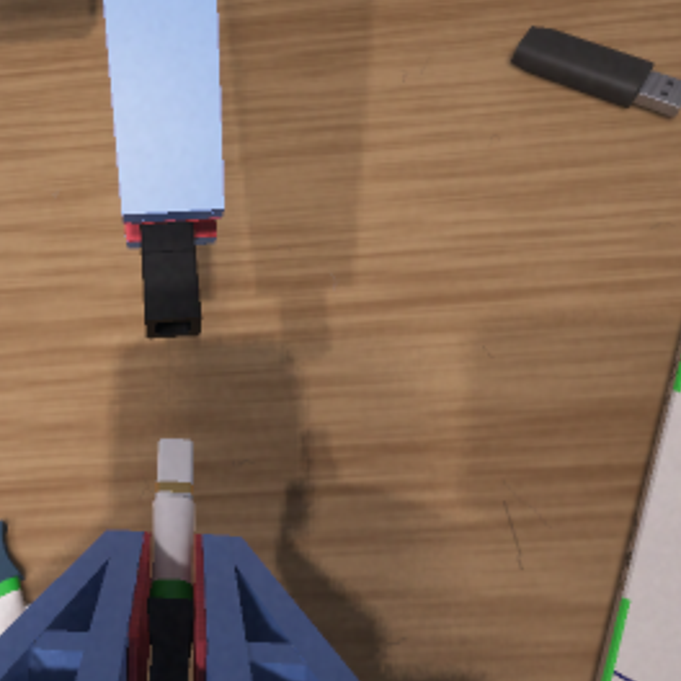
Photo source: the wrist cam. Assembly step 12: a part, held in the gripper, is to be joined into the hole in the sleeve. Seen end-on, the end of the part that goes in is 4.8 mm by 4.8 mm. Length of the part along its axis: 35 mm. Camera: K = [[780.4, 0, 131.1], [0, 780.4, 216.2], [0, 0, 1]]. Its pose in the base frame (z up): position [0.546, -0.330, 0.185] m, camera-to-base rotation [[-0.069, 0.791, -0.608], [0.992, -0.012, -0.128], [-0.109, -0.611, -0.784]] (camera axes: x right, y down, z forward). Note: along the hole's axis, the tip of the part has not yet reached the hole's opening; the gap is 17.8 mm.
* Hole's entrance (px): [173, 328]
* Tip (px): [175, 447]
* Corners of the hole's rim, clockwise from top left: [155, 323], [191, 321], [190, 333], [156, 335]
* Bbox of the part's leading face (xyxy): [158, 437, 193, 456]
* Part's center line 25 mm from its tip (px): [170, 640]
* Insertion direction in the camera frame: [-0.04, -0.88, 0.47]
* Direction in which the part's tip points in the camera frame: [0.07, -0.70, 0.71]
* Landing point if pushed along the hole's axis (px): [167, 326]
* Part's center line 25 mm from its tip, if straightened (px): [189, 650]
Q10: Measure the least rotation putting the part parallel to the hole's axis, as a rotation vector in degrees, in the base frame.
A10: [-1, 18, 4]
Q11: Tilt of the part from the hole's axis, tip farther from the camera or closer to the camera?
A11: Farther
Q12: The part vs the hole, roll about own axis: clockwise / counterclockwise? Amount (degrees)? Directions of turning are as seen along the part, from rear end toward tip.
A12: Can't tell exactly from this view: probably between 28 deg clockwise and 7 deg counterclockwise. I'd look again from closer, or from another side.
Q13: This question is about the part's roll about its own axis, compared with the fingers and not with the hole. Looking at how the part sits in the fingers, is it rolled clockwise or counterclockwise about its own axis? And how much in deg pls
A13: Can't tell exactly from this view: probably between 16 deg clockwise and 19 deg counterclockwise. I'd look again from closer, or from another side.
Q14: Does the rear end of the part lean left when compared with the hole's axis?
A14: Yes
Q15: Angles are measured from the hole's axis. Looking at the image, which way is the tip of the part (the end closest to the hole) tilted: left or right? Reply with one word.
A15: right
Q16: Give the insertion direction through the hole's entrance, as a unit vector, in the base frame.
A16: [-0.98, -0.09, 0.18]
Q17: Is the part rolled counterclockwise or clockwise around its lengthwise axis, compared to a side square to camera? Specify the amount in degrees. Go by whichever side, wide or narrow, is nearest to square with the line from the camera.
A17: Can't tell exactly from this view: probably between 15 deg clockwise and 21 deg counterclockwise. A closer look or another angle would help.
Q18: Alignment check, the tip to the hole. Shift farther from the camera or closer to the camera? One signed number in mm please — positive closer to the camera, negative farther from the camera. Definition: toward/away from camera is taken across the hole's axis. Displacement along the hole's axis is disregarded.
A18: -0.8
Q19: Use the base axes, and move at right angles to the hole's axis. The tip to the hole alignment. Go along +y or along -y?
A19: +y
